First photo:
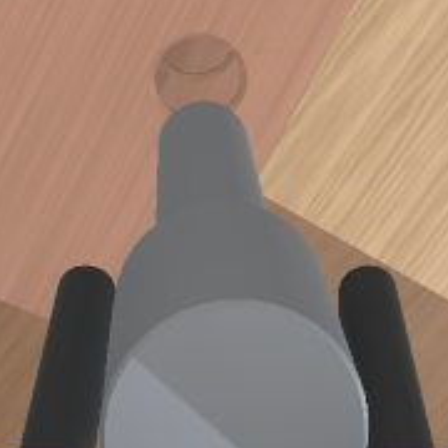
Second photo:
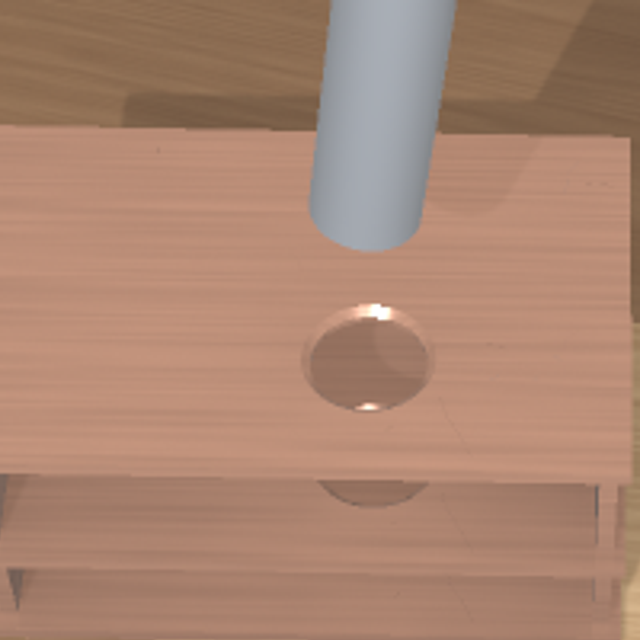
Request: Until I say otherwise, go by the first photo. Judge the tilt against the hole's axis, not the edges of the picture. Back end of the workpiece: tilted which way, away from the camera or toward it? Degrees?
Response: Toward the camera, 8.8°
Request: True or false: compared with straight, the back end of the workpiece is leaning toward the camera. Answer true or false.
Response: true
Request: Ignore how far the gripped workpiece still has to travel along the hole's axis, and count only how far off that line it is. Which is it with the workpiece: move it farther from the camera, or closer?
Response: Move it farther from the camera, 1 mm.
